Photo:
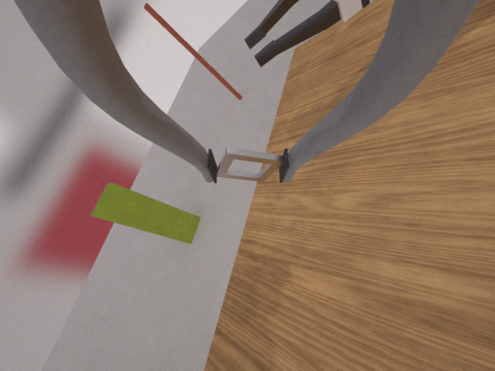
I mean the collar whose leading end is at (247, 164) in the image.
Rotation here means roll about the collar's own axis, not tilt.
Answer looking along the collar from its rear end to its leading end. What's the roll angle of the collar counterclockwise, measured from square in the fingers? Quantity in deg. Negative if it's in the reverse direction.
-17

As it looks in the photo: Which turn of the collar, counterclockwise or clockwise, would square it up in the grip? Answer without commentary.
Counterclockwise
